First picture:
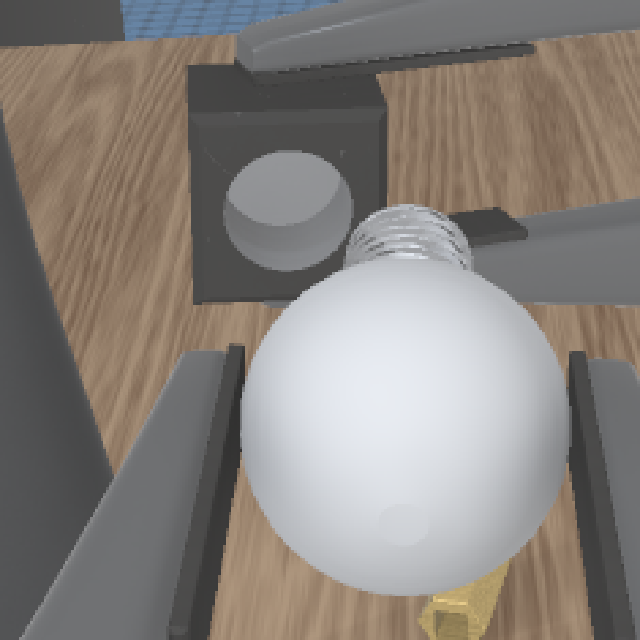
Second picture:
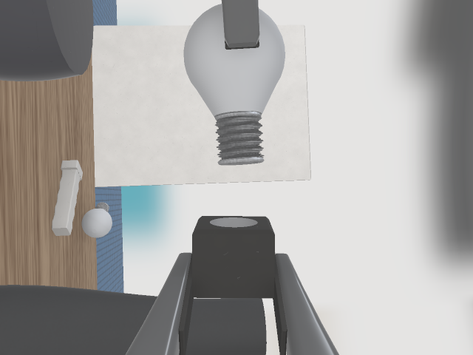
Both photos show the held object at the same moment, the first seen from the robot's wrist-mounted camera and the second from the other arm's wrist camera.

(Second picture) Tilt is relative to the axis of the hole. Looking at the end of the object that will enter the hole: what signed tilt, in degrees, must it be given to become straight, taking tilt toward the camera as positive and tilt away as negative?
-8.1°
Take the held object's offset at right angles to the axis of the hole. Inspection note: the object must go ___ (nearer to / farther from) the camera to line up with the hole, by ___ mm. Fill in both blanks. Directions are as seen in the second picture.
Farther from, 11.6 mm
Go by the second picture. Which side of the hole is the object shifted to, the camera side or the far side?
The camera side, 11.6 mm.
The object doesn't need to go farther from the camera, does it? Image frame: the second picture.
Yes, it does.
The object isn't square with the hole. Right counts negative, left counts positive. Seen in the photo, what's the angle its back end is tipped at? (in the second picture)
4.0°
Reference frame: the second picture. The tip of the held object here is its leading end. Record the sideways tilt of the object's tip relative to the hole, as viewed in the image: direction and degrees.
Right, 4.0°
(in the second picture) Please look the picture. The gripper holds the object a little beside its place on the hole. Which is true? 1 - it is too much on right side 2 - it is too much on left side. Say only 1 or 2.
1
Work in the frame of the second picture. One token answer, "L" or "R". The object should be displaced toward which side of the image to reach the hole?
L
